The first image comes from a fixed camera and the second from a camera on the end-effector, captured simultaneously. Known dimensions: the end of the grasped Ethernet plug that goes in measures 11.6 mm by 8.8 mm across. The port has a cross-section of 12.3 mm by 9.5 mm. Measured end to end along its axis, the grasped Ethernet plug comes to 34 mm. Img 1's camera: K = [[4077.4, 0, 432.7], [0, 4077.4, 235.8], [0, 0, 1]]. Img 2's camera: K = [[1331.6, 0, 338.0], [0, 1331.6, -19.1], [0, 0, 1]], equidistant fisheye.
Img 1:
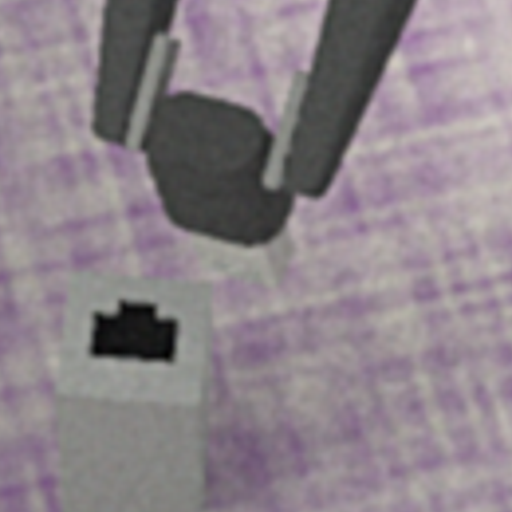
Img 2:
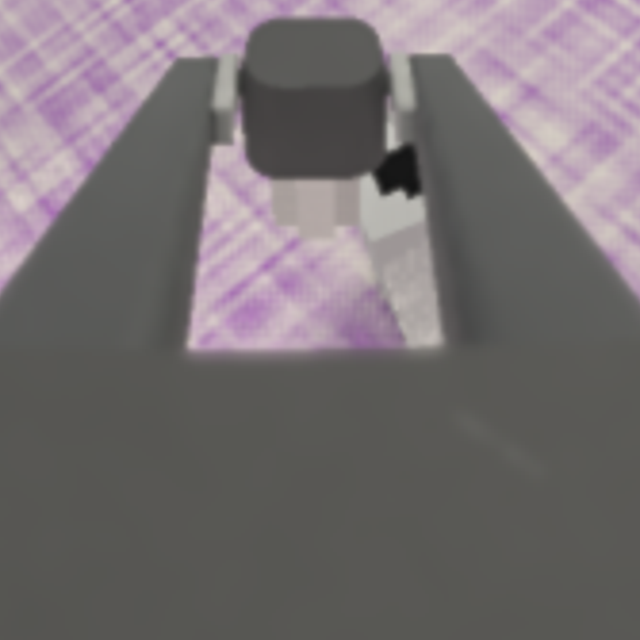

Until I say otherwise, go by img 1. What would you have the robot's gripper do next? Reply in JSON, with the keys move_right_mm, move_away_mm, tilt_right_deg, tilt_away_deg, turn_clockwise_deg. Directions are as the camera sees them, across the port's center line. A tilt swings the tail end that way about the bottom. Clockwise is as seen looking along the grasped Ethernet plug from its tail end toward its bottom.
{"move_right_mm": -16.2, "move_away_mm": -6.3, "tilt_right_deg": 11, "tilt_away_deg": -3, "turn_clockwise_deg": -18}
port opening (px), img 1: (134, 337)
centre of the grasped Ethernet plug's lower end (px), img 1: (249, 260)
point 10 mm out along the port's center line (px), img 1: (133, 304)
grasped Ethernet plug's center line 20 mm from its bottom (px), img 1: (223, 185)
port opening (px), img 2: (411, 163)
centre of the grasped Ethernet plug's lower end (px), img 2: (316, 206)
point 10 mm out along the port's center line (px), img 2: (401, 126)
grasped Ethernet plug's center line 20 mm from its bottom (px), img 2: (314, 120)
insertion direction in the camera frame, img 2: [0.19, 0.64, 0.75]
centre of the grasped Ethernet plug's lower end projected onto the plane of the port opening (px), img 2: (331, 244)
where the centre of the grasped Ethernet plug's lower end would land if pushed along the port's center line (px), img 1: (248, 298)
